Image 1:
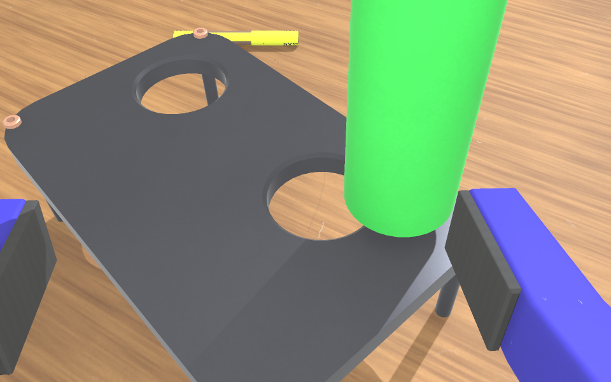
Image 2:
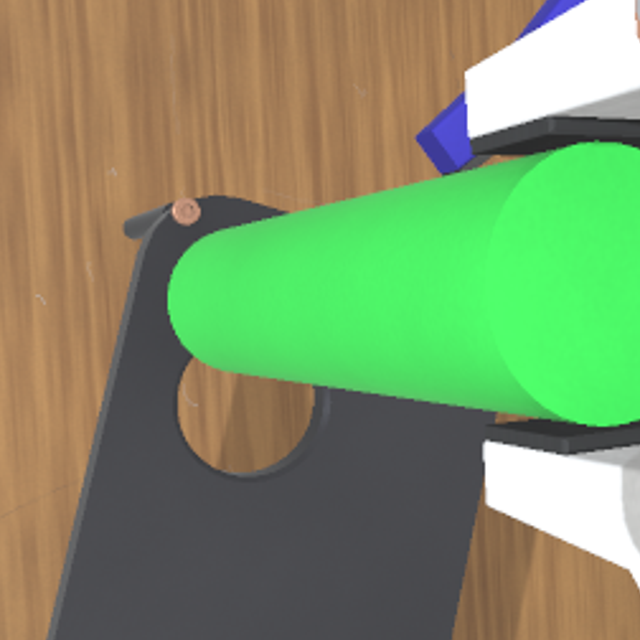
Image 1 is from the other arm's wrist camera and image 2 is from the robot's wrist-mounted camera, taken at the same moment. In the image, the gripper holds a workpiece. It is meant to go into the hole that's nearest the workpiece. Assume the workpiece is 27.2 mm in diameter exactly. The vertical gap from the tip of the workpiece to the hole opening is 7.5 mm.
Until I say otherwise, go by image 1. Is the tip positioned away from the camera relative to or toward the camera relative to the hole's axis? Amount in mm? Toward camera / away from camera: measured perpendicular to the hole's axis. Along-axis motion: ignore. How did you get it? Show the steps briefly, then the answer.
Image 1: tip at (398, 193), hole at (321, 193)
Image 2: tip at (241, 300), hole at (254, 402)
Let g be the gap along the axis, d the offset away from image 1's camera, and s the offset to the right in image 1
s ≈ 19.7 mm
In image 1 it looks -0.2 mm out along the axis: 0.67 g + 0.74 d - 0.07 s = -0.2
In image 2 it looks -6.5 mm out along the axis: 0.31 g - 0.71 d - 0.63 s = -6.5
Solving: g = 7.4 mm, d = -5.1 mm
Answer: toward, 5.1 mm
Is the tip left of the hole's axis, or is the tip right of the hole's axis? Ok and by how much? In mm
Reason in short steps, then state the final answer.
Tip at (398, 193), hole at (321, 193)
Gap along the axis ≈ 7.5 mm
Pushed straight in, it lands at (395, 213)
Its miss has a component of 75.4 px right
Scale that way ≈ 3.83 px/mm
Offset = 75.4 / 3.83 = 19.7 mm
Answer: right, 19.7 mm
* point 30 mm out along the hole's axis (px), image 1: (321, 104)
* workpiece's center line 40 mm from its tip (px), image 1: (418, 56)
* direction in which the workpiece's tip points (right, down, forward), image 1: [0.03, 0.67, 0.74]
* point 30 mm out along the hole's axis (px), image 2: (308, 413)
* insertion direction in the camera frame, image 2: [-0.51, -0.02, 0.86]
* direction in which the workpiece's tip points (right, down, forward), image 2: [-0.51, -0.03, 0.86]
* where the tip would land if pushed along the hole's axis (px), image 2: (229, 301)
